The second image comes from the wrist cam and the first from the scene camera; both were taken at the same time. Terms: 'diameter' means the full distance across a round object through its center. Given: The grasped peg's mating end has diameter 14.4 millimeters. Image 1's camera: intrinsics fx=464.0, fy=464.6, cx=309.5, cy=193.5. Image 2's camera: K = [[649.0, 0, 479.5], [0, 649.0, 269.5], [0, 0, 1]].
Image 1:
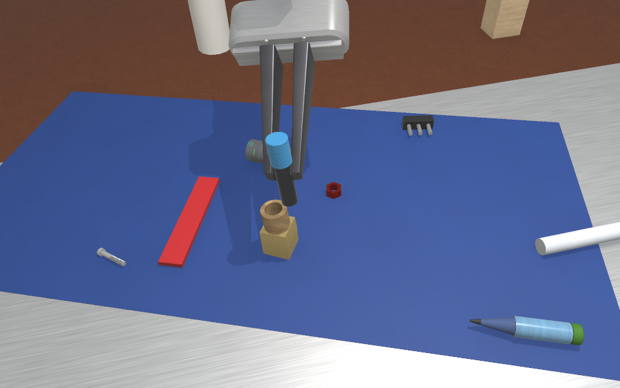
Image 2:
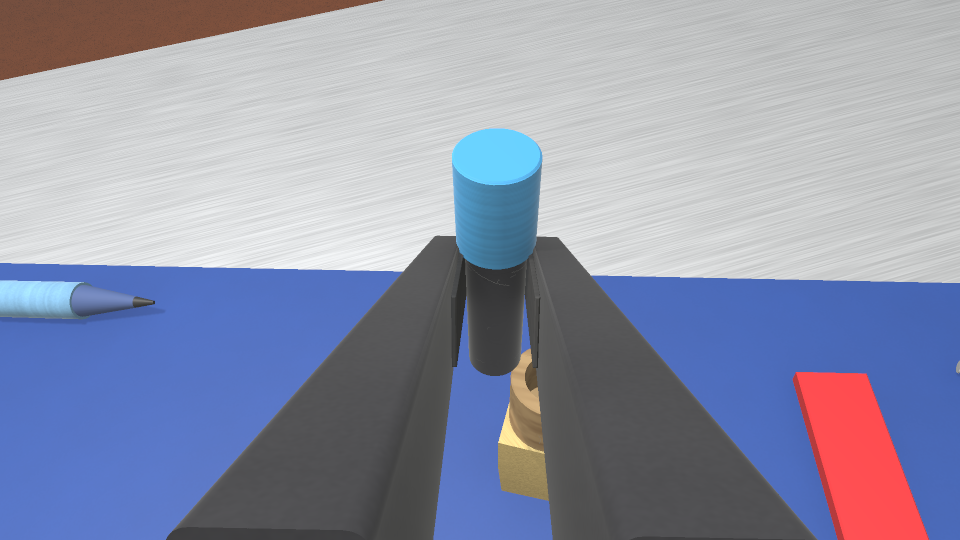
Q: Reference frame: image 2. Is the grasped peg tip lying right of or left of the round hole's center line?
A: Left

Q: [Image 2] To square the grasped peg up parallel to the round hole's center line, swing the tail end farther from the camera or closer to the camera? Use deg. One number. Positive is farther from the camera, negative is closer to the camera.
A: 0.0

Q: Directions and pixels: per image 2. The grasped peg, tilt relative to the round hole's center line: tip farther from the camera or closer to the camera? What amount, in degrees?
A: 0.0°
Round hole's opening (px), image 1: (273, 208)
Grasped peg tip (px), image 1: (289, 200)
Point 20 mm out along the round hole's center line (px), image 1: (269, 192)
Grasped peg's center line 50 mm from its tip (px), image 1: (280, 157)
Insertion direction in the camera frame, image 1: [0.12, 0.72, 0.68]
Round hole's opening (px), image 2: (553, 377)
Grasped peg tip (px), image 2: (494, 354)
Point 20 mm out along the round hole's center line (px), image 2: (559, 336)
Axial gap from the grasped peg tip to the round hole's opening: 10.4 mm
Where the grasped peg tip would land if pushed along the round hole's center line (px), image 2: (494, 374)
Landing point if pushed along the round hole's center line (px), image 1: (291, 209)
